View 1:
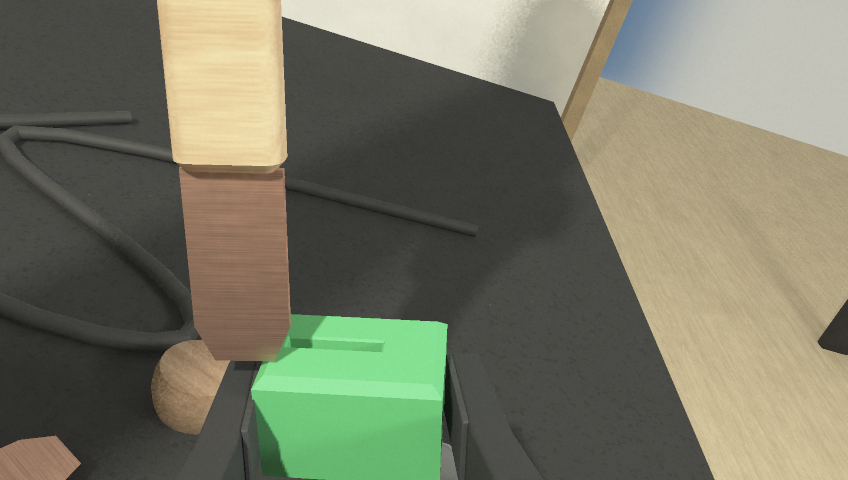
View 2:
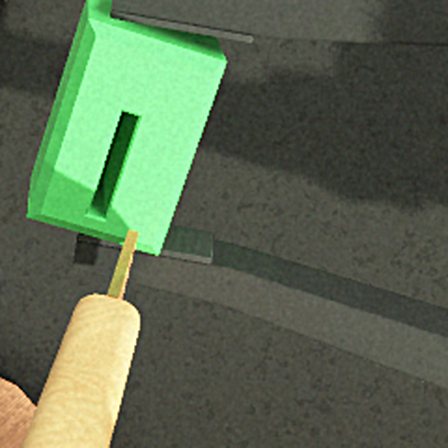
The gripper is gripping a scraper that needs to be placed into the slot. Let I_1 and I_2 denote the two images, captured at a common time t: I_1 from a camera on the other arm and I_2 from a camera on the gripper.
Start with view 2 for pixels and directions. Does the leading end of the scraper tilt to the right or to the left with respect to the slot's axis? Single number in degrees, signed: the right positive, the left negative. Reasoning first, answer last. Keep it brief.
Leading end at (126, 264)
50 mm back along its center line: (91, 373)
If it were straight, that would be at (134, 389)
The difference has a component of 42.1 px to the left
At about 6.64 px/mm, that's 42.1 / 6.64 = 6.3 mm
Its tail end leans asin(6.3 / 50) = 7° that way, so its leading end points to the right
So: 7

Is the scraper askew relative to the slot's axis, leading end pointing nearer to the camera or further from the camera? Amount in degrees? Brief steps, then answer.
Leading end at (126, 264)
50 mm back along its center line: (91, 373)
If it were straight, that would be at (134, 389)
The difference has a component of 16.9 px nearer to the camera
At about 5.94 px/mm, that's 16.9 / 5.94 = 2.8 mm
Its tail end leans asin(2.8 / 50) = 3° that way, so its leading end points further from the camera
So: further, 3°

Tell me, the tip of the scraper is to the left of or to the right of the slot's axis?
right

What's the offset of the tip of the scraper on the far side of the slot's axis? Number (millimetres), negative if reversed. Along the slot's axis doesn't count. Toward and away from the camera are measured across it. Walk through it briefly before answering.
View 2: leading end at (126, 264), slot at (113, 166)
View 1: leading end at (245, 359), slot at (334, 343)
Let g be the gap along the axis, d the offset away from view 2's camera, and s the offset to the right in view 2
s ≈ 1.3 mm
In view 2 it looks 18.4 mm out along the axis: 0.31 g + 0.95 d - 0.01 s = 18.4
In view 1 it looks -1.9 mm out along the axis: 0.79 g - 0.1 d - 0.6 s = -1.9
Solving: g = 1.0 mm, d = 19.1 mm
So: 19.1

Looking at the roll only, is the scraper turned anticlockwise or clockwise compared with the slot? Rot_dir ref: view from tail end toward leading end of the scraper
anticlockwise

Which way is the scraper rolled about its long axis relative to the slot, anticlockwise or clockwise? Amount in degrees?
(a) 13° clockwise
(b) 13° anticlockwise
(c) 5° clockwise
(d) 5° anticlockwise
d
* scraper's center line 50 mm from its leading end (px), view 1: (228, 121)
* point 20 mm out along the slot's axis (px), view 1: (330, 264)
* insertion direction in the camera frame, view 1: [-0.01, 0.87, 0.49]
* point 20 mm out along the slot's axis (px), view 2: (115, 202)
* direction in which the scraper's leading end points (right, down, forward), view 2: [0.08, -0.31, 0.95]
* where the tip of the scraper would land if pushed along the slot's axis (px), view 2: (126, 262)
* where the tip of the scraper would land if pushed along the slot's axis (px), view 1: (245, 363)

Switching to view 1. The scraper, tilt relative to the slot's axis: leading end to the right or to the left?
left

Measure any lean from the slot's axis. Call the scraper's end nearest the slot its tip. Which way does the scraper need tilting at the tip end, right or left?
Right
